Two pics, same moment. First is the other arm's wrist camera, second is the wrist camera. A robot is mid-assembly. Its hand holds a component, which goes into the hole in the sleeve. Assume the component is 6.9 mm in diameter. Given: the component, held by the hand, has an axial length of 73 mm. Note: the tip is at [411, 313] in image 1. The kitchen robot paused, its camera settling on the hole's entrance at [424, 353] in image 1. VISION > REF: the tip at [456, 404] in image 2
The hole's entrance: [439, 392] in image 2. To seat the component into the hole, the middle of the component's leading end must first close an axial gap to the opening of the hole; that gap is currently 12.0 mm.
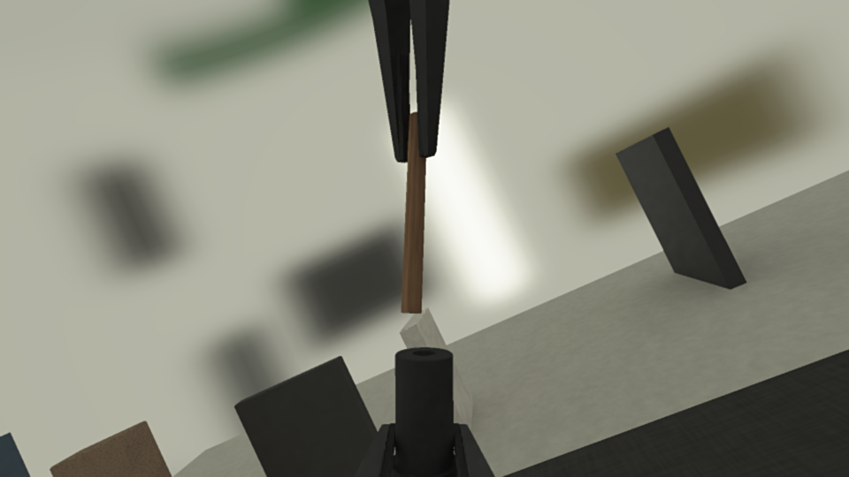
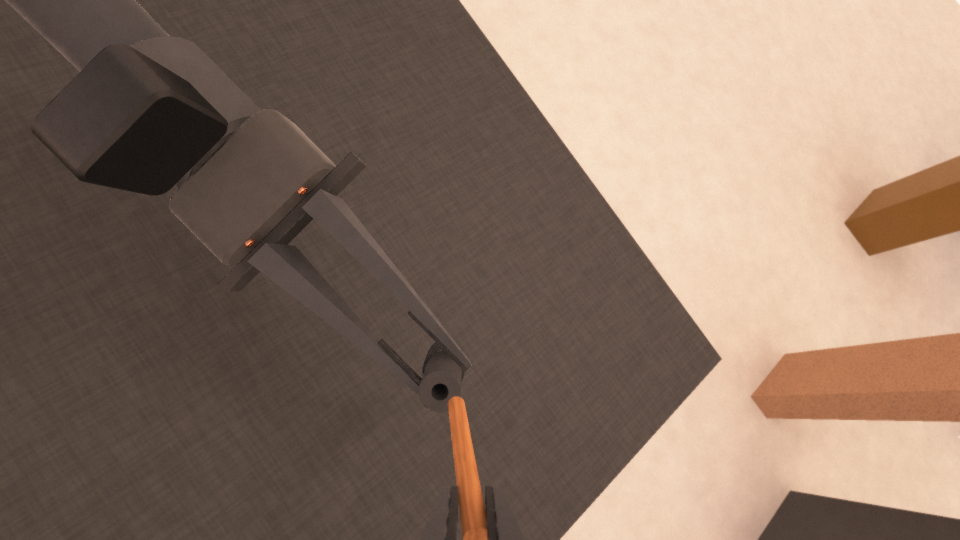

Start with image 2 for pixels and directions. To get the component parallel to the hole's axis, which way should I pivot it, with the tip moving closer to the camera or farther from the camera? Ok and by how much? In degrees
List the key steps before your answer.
Tip at [456, 404]
50 mm back along its center line: [468, 482]
If it were straight, that would be at [453, 460]
The difference has a component of 21.6 px farther from the camera
At about 3.24 px/mm, that's 21.6 / 3.24 = 6.7 mm
Its rear end leans asin(6.7 / 50) = 8° that way, so its tip points closer to the camera
Answer: Farther, 8°

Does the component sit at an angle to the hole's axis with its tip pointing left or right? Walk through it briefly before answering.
Tip at [456, 404]
50 mm back along its center line: [468, 482]
If it were straight, that would be at [453, 460]
The difference has a component of 17.6 px right
At about 3.31 px/mm, that's 17.6 / 3.31 = 5.3 mm
Its rear end leans asin(5.3 / 50) = 6° that way, so its tip points left
Answer: Left

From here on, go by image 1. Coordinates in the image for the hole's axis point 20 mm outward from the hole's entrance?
[423, 290]

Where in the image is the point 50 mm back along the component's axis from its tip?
[416, 173]

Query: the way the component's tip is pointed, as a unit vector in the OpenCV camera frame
[-0.03, 0.98, -0.22]

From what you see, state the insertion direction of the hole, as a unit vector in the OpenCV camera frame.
[0.01, 1.00, -0.05]

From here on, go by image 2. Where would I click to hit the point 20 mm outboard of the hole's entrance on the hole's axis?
[437, 407]

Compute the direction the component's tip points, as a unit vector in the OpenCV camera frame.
[-0.12, -0.19, 0.97]

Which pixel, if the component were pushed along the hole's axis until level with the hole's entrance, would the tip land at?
[456, 394]

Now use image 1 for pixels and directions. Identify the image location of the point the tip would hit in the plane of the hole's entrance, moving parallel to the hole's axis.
[411, 349]
